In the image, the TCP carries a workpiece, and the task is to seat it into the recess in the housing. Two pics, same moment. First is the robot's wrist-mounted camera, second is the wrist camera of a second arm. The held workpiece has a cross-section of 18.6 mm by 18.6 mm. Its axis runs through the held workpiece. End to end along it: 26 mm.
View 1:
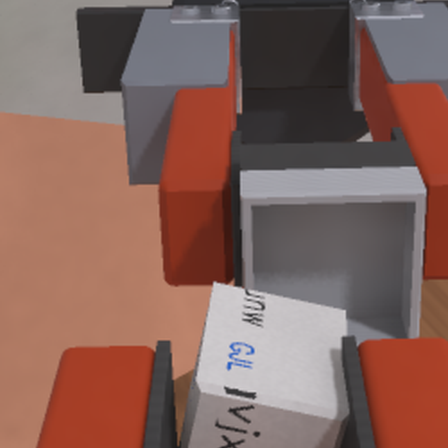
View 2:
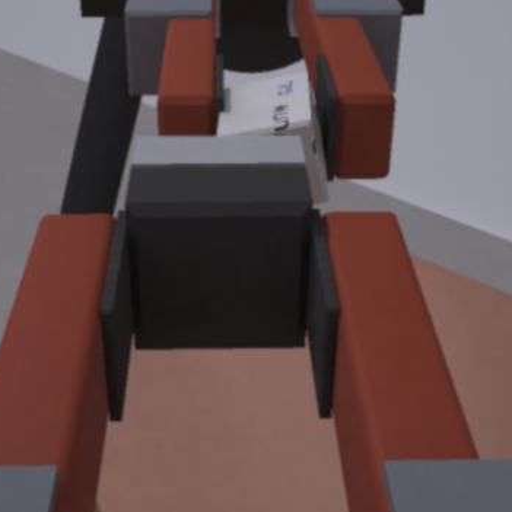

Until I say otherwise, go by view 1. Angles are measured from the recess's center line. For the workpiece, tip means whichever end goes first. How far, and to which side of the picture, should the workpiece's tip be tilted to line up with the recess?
4° to the left

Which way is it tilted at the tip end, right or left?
right

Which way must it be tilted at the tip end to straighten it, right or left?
left

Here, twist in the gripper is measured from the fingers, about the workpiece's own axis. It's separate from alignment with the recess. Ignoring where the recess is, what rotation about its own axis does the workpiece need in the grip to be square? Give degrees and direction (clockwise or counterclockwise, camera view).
14° counterclockwise

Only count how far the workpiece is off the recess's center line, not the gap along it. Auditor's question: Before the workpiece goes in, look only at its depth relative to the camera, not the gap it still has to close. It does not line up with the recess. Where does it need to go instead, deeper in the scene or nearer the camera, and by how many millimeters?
Nearer the camera, 2 mm

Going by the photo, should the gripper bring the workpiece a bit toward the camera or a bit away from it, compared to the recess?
A bit toward the camera, 2 mm.

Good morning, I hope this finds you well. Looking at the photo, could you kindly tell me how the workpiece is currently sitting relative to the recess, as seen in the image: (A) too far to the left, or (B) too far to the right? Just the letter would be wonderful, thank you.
A

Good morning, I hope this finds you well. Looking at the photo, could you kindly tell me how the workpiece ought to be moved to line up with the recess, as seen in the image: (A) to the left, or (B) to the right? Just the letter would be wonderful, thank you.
B

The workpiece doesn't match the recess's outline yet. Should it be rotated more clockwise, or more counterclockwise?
It should be rotated more counterclockwise.

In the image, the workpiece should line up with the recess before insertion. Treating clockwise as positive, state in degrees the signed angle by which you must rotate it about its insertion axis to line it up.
-14°
